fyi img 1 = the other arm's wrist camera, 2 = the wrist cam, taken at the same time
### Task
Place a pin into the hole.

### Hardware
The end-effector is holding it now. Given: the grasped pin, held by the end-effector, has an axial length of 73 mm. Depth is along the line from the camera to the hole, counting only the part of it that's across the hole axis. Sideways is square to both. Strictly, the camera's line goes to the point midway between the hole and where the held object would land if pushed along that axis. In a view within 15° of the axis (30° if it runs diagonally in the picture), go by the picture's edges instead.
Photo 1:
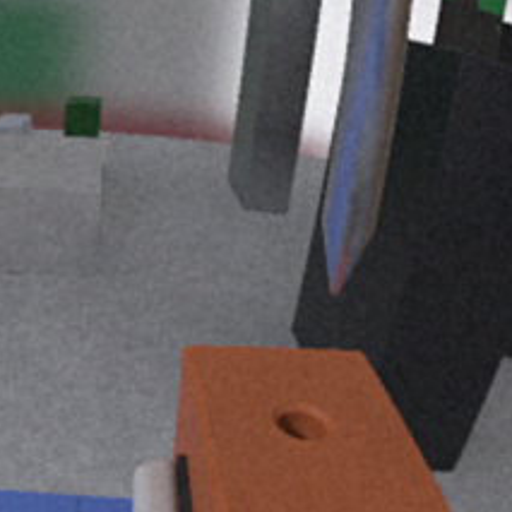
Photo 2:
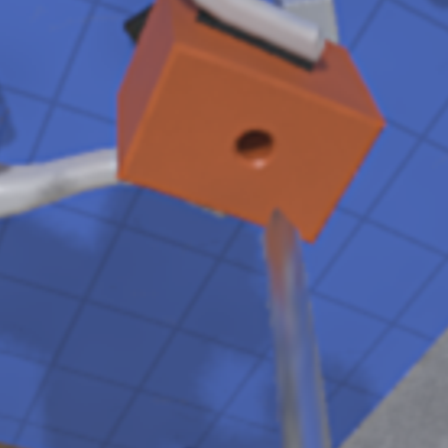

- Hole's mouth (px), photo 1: (303, 421)
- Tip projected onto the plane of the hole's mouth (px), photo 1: (309, 410)
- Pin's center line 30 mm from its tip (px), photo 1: (377, 39)
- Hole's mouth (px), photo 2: (255, 148)
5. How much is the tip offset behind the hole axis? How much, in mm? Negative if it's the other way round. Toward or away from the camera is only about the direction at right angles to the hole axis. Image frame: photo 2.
2.5
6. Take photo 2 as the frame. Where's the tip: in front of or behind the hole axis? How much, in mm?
Behind, 2.5 mm
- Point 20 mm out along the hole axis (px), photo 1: (333, 276)
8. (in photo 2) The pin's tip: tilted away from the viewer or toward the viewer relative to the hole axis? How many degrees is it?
Away, 3 degrees
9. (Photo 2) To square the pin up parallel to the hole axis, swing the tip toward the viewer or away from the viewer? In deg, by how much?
Toward, 3 degrees
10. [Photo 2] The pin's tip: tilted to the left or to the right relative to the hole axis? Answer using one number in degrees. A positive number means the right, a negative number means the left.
3
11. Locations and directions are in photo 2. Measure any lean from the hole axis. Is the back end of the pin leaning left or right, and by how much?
Left, 3°
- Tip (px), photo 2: (276, 209)
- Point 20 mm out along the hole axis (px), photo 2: (270, 207)
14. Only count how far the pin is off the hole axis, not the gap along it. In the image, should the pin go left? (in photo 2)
Yes
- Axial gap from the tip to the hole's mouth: 16.9 mm
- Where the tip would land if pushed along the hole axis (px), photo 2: (263, 158)
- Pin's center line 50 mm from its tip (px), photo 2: (302, 419)
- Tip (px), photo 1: (334, 293)
